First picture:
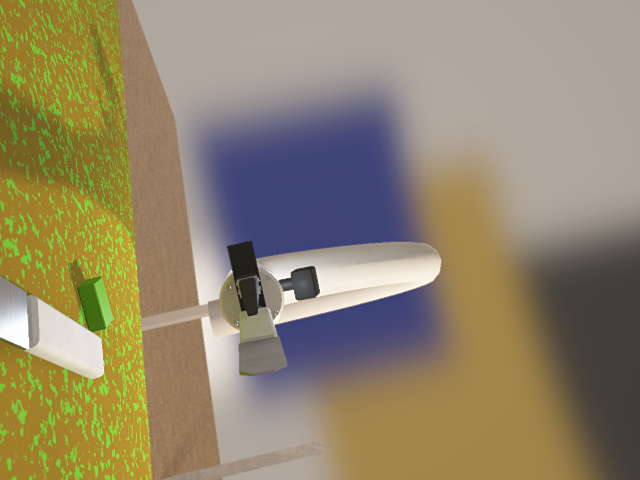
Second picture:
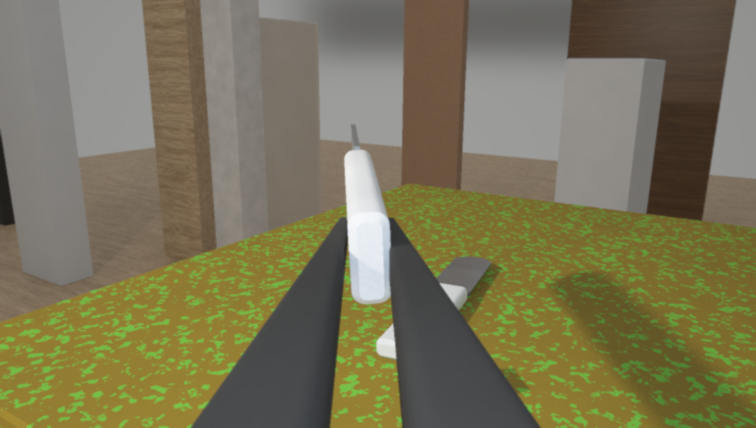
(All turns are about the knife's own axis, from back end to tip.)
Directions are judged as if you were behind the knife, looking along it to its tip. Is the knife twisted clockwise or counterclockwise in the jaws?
counterclockwise
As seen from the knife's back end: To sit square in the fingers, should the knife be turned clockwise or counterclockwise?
clockwise
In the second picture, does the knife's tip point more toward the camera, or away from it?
away
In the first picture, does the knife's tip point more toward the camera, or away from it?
toward
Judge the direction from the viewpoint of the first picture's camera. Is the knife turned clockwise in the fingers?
yes
